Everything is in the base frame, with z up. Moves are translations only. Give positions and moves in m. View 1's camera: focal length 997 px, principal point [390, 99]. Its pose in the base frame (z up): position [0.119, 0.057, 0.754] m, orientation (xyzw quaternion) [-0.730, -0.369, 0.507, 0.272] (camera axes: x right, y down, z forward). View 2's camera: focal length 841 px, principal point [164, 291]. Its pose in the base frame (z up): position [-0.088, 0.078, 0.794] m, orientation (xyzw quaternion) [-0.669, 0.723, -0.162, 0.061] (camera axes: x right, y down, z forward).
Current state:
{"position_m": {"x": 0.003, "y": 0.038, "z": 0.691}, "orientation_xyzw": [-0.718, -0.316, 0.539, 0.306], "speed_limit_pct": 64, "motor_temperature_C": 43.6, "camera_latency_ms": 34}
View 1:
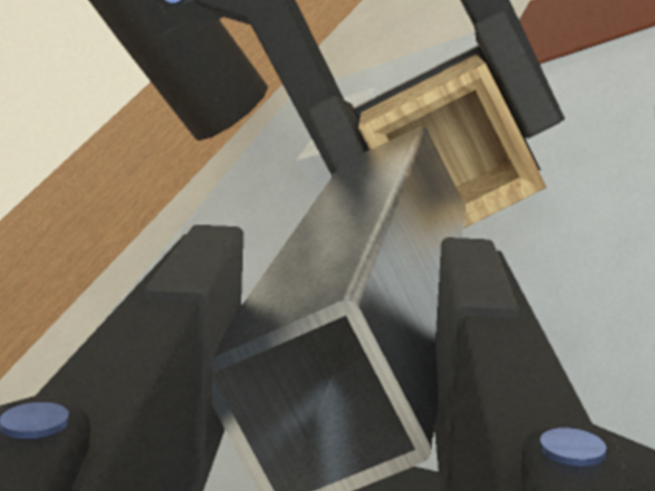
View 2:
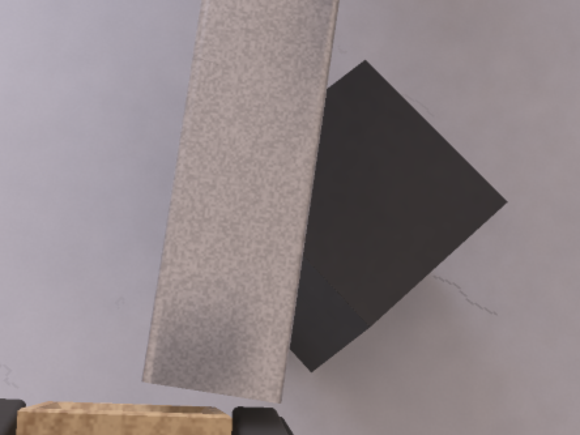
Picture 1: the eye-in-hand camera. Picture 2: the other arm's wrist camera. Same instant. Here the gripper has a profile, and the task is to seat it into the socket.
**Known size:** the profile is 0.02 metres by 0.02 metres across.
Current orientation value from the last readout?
[-0.718, -0.316, 0.539, 0.306]

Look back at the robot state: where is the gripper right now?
{"x": 0.003, "y": 0.038, "z": 0.691}
